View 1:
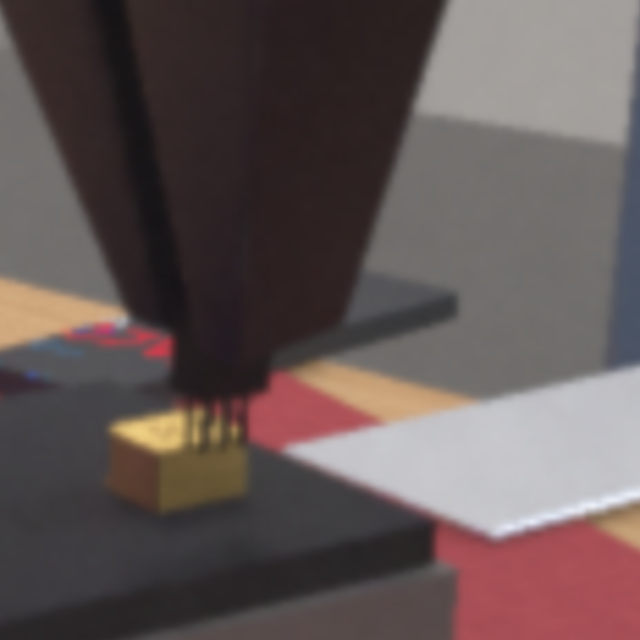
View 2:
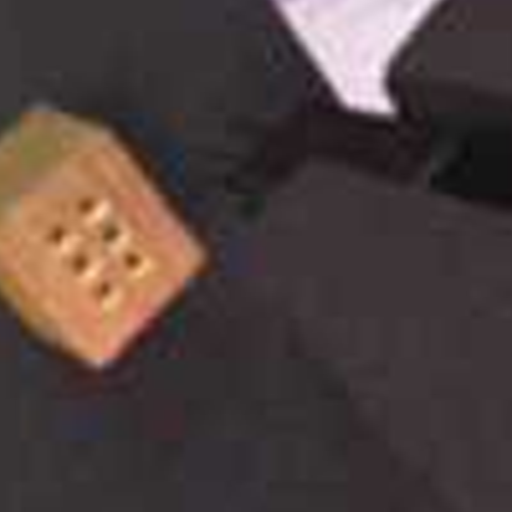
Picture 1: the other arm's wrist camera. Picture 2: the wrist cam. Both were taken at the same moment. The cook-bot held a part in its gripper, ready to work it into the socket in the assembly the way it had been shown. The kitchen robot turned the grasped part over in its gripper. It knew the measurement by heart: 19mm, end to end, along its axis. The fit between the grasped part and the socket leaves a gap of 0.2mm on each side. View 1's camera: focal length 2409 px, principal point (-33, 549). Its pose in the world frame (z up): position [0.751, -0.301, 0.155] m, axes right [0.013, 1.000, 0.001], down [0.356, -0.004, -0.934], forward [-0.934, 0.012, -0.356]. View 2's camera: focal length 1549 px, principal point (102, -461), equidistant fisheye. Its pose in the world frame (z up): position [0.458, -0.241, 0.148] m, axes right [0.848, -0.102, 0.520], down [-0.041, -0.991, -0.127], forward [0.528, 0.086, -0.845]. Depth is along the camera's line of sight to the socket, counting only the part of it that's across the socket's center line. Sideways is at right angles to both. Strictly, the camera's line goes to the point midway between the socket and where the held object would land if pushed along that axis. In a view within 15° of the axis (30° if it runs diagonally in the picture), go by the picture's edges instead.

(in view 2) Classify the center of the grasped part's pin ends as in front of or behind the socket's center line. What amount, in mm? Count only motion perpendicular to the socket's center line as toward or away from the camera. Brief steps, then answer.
View 2: tip at (238, 167), socket at (99, 249)
View 1: tip at (214, 445), socket at (178, 429)
Let g be the gap along the axis, d the offset away from view 2's camera, and s the offset downward in view 2
s ≈ -7.7 mm
In view 2 it looks 5.2 mm out along the axis: 0.58 g + 0.81 d + 0.06 s = 5.2
In view 1 it looks -1.6 mm out along the axis: 0.95 g - 0.27 d + 0.15 s = -1.6
Solving: g = 1.3 mm, d = 6.1 mm
Final answer: behind, 6.1 mm
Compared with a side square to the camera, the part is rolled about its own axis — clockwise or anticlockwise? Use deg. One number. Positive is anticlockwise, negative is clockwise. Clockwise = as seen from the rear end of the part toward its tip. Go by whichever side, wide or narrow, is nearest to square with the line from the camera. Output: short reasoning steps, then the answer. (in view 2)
Across its tip, its midline runs from (220, 187) to (255, 148)
Square to the camera, that would run from (230, 193) to (245, 141)
So it's rolled about 31° clockwise
Final answer: -31
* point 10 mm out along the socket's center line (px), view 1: (181, 342)
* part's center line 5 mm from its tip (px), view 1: (218, 401)
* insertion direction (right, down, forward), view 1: [0.00, 0.93, 0.36]
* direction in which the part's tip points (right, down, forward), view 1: [-0.03, 0.92, 0.39]
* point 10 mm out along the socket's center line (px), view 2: (198, 296)
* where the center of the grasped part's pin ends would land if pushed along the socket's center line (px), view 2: (226, 163)
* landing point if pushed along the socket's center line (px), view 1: (214, 456)
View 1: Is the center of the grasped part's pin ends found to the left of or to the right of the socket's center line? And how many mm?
right, 4.0 mm
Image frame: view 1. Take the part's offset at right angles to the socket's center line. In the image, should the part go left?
Yes
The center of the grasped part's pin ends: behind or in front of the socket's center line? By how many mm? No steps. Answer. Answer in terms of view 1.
in front, 9.0 mm
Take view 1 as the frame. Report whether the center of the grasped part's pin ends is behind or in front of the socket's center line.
in front
